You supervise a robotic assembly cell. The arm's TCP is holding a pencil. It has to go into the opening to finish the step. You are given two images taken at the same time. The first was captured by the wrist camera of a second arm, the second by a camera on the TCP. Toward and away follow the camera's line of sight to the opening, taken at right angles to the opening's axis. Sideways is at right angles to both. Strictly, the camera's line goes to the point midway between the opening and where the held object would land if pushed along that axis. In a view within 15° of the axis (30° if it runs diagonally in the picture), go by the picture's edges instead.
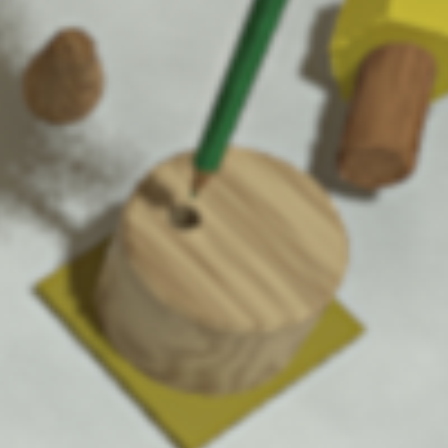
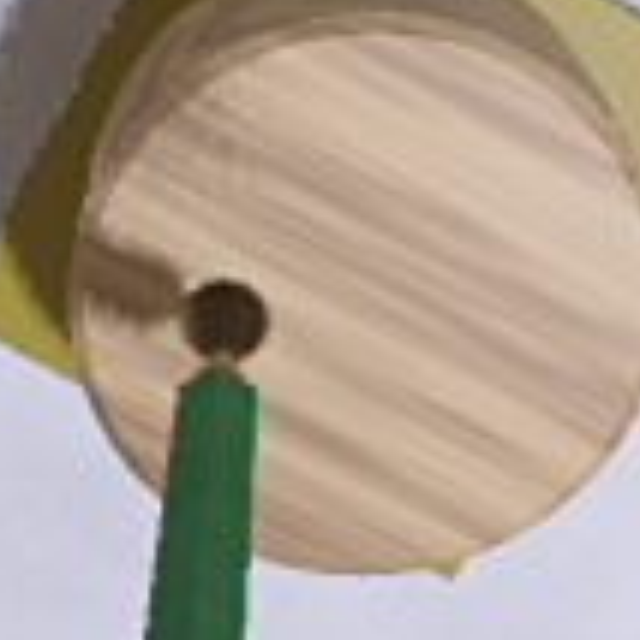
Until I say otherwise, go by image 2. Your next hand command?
It's lined up and straight, so guide it straight in.
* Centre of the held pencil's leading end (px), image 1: (192, 197)
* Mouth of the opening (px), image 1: (184, 216)
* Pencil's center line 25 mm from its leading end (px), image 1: (219, 128)
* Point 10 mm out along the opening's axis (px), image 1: (195, 191)
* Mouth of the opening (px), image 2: (223, 322)
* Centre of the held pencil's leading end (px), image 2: (222, 349)
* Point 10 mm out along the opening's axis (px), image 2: (222, 359)
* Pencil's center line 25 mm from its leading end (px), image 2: (212, 459)
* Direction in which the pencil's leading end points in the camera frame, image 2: [0.09, -0.41, 0.91]
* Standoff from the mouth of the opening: 7.4 mm
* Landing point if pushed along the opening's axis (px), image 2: (223, 322)
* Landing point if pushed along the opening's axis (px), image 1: (184, 216)
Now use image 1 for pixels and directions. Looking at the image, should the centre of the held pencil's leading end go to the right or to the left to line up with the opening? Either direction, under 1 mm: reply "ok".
ok
